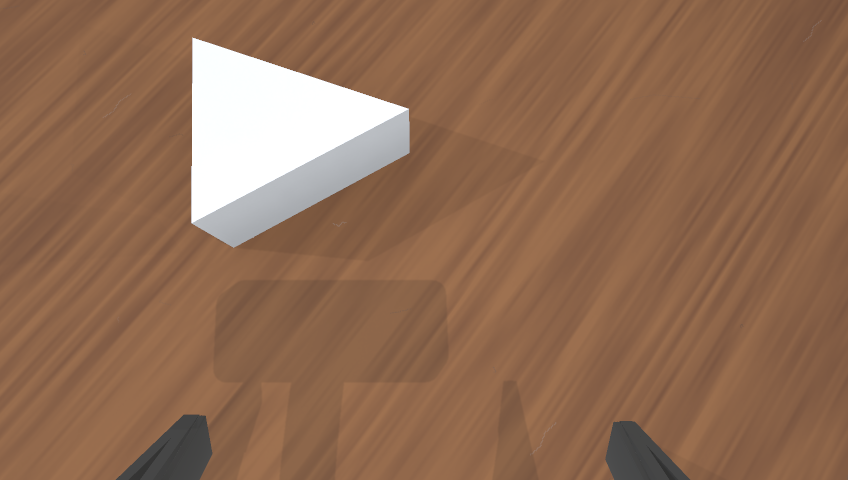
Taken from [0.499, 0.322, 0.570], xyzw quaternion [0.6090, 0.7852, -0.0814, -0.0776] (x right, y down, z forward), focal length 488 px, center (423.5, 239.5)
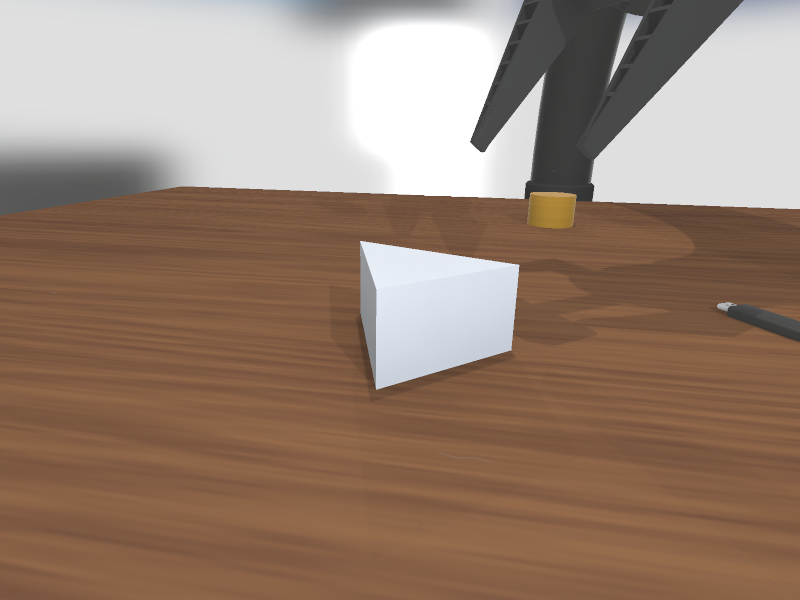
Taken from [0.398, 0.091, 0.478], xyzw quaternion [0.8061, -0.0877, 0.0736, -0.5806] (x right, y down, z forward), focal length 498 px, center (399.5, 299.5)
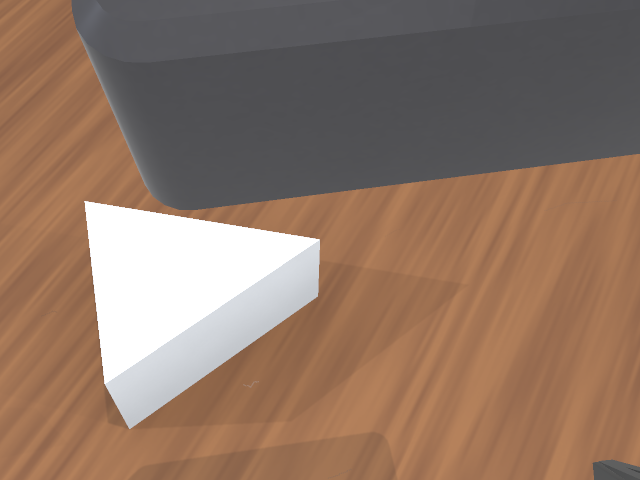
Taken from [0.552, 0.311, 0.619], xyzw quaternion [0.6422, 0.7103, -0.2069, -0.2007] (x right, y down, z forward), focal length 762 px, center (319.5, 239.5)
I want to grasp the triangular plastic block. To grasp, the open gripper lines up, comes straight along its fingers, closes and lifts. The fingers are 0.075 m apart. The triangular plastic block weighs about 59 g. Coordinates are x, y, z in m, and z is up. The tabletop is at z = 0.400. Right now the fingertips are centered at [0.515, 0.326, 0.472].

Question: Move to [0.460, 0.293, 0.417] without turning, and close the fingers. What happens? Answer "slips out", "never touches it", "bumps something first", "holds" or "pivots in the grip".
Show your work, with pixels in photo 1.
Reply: Open fingertips: [242, 204] and [473, 210]
Their height above the table: 0.017 m
Way in: a finger hits the triangular plastic block at [205, 215].
Answer: bumps something first
